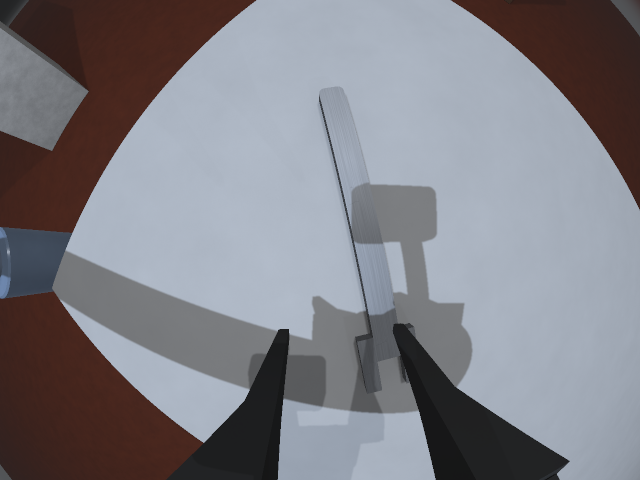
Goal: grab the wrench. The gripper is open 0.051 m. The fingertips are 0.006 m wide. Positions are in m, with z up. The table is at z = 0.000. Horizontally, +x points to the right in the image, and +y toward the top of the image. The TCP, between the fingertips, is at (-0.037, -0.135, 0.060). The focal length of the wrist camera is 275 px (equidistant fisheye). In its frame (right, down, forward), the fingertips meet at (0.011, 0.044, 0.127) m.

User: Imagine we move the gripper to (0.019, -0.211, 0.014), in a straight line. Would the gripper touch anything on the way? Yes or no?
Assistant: No

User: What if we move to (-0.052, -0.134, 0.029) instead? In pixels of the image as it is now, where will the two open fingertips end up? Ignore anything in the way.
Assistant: (268, 313) and (354, 311)

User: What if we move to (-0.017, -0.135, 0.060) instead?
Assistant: (329, 332) and (429, 324)

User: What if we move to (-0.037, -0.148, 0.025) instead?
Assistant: (295, 334) and (377, 331)

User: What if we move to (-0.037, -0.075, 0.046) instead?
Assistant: (291, 211) and (387, 208)

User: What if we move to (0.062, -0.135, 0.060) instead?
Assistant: (474, 322) and (538, 309)

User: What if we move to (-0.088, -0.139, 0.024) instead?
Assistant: (216, 316) and (295, 317)

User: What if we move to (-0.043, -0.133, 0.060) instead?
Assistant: (275, 327) and (380, 323)

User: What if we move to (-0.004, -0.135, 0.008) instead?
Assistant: (345, 309) and (418, 304)
